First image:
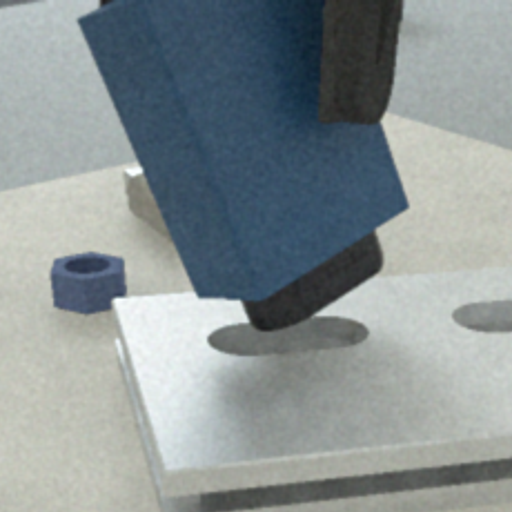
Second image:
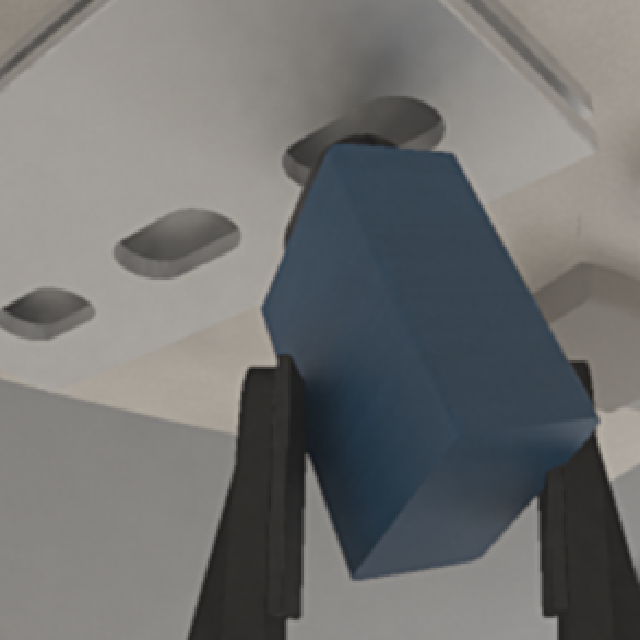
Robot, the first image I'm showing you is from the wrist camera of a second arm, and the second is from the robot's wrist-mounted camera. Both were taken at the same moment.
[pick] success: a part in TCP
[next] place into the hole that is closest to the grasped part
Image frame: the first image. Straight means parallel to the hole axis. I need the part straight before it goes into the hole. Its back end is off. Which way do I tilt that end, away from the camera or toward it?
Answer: Toward the camera.

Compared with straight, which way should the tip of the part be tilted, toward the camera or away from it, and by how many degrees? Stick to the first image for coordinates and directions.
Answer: Away from the camera, 4°

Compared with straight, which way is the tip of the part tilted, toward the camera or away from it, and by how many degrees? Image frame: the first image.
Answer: Toward the camera, 4°

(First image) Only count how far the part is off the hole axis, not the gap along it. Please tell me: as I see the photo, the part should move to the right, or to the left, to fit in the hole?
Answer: To the left

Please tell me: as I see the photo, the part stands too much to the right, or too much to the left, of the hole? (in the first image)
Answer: Too much to the right

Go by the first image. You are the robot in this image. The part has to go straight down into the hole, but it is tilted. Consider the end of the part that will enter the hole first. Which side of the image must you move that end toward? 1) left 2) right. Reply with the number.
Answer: 1

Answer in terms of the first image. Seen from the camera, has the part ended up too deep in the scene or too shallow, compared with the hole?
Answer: Too deep
